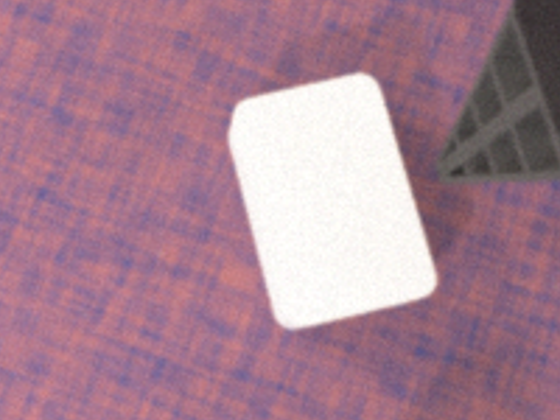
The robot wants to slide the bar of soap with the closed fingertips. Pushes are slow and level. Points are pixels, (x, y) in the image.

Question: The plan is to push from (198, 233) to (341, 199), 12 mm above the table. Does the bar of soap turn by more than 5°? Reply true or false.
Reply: false
